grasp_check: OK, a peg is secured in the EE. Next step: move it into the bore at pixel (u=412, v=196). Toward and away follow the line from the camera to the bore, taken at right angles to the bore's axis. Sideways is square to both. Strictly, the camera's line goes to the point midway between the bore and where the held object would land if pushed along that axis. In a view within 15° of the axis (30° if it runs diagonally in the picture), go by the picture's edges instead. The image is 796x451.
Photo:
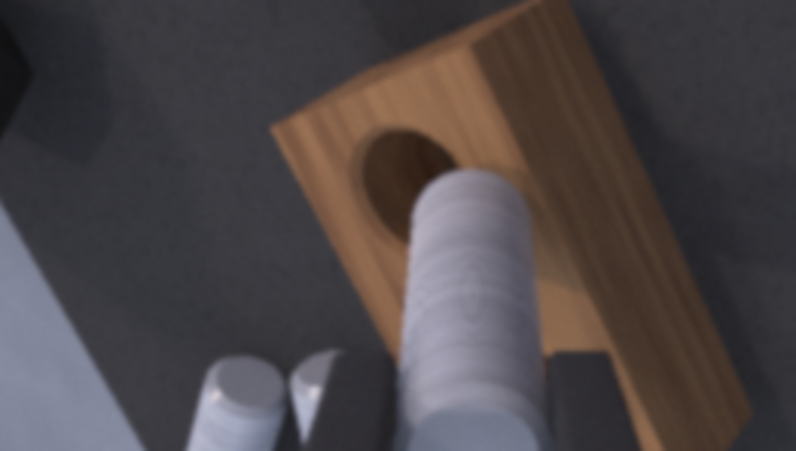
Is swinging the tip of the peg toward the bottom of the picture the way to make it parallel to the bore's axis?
Yes
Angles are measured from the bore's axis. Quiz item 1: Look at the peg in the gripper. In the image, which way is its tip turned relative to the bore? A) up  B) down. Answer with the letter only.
A
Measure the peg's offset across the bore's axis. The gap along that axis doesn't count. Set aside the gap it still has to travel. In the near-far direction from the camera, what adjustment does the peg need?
Move it farther from the camera.
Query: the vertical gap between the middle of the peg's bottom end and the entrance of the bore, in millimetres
5.0 mm
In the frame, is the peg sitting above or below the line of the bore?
Below
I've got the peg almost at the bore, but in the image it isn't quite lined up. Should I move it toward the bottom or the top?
top
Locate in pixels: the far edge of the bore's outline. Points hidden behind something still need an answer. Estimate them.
(375, 225)
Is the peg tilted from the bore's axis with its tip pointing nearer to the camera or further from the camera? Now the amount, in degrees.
Further, 29°
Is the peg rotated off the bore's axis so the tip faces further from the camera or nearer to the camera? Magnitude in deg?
Further, 29°
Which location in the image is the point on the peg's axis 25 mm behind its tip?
(472, 275)
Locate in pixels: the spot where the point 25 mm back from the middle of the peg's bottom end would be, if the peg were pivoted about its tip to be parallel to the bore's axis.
(397, 280)
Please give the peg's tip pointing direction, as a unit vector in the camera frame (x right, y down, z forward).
[-0.05, -0.49, 0.87]
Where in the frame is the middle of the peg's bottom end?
(471, 221)
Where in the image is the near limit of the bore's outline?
(451, 164)
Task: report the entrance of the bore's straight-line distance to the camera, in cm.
28.2 cm
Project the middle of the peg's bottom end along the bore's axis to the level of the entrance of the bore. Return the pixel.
(485, 210)
